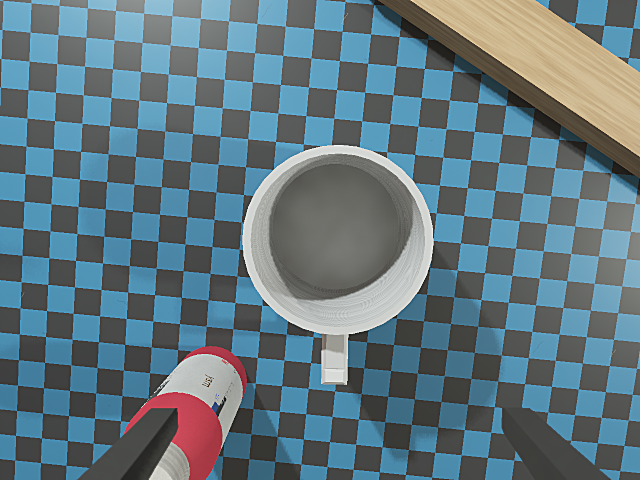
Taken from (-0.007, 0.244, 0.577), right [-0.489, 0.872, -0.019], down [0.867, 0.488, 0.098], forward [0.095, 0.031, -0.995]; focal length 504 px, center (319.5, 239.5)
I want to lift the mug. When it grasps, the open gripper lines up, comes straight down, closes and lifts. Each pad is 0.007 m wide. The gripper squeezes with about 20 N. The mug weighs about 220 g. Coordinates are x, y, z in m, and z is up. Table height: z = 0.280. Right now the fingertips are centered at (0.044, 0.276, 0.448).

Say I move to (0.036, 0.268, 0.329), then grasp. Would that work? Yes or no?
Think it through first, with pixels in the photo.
Open fingertips: (242, 289) and (415, 288)
Their height above the table: 0.049 m
Way in: clear.
The fingers overlap it by 0.037 m from their tips.
Width at the pads: 0.053 m
Once gripped, the pads press on it head-on.
Weight: about 220 g
Center of mass: (335, 243), 0.022 m horizontally from the middle of where it's gripped
The pads can hold that.
Answer: Yes

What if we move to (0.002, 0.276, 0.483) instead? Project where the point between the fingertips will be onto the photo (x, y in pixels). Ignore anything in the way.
(452, 310)

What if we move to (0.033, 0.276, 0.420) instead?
(354, 349)
